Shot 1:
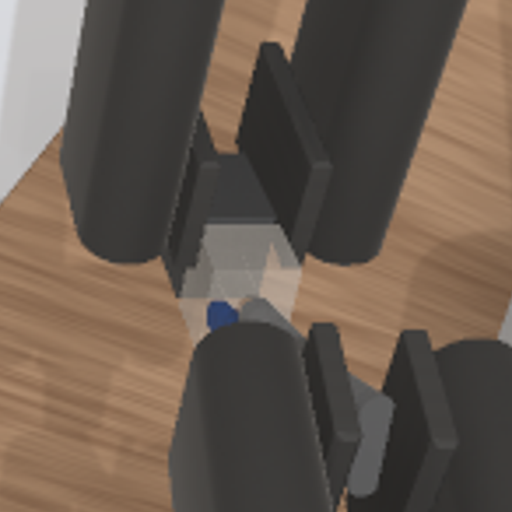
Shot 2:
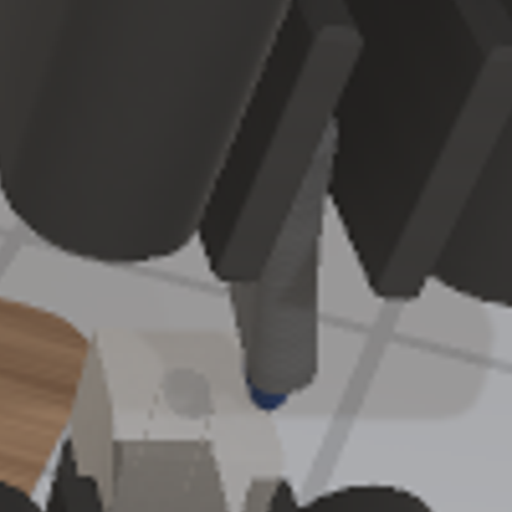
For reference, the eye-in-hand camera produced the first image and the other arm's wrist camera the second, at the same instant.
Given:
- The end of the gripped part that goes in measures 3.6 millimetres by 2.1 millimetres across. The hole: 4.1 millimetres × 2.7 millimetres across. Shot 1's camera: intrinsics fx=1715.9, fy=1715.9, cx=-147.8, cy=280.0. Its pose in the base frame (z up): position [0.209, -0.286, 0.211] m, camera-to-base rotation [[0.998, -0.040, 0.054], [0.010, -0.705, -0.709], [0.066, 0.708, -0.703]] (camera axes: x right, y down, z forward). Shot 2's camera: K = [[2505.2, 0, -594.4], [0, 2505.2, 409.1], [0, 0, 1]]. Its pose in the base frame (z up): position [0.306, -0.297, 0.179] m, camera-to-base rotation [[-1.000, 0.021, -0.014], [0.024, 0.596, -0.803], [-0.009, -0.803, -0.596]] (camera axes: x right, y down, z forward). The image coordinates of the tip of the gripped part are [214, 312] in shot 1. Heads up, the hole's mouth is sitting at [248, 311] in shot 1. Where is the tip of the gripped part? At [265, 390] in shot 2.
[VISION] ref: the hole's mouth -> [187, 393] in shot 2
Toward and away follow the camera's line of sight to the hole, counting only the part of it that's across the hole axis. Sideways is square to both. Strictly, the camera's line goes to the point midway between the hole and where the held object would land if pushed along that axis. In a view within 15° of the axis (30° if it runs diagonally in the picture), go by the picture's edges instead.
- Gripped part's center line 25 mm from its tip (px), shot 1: [353, 431]
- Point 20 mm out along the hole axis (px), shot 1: [304, 440]
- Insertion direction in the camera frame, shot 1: [-0.07, -0.58, 0.81]
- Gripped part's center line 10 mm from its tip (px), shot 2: [271, 290]
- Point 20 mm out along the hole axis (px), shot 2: [272, 125]
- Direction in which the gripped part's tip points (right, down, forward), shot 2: [0.25, 0.53, 0.81]
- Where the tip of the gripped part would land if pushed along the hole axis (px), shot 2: [260, 404]
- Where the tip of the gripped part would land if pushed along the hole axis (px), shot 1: [211, 305]

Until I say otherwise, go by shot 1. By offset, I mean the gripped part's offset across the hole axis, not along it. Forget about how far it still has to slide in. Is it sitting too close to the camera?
Yes

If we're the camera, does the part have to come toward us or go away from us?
away from us

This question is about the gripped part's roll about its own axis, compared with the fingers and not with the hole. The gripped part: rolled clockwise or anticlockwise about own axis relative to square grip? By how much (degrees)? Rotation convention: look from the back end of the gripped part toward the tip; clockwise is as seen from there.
Anticlockwise, 3°

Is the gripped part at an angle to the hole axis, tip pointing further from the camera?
Yes

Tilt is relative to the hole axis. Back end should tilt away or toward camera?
away

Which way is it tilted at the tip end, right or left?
left

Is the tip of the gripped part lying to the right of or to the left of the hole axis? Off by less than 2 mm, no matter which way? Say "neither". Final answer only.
Left

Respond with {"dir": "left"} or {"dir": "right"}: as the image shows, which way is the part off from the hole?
{"dir": "left"}

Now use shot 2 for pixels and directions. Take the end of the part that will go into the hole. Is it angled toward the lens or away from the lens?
Away from the lens

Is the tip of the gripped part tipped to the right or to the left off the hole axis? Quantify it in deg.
Right, 8°

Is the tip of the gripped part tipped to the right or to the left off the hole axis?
Right
